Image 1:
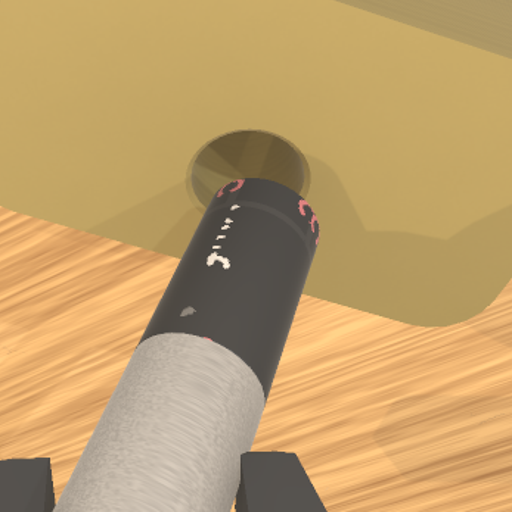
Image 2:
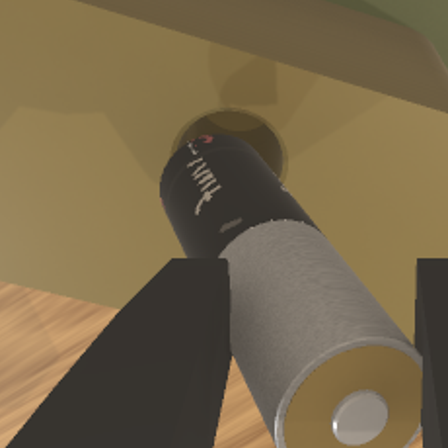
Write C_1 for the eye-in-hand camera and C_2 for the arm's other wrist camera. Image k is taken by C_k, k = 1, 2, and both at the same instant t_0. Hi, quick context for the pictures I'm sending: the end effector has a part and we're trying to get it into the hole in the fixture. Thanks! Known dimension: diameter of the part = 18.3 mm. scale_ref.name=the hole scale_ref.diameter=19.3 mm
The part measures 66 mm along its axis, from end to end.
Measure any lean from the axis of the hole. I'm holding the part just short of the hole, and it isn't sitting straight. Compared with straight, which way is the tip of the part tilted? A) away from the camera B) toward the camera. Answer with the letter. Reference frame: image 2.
A
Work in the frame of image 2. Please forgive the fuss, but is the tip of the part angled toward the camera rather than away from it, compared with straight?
No
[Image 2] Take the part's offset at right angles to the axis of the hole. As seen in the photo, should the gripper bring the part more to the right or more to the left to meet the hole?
It should bring it more to the right.
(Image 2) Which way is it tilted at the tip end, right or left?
left
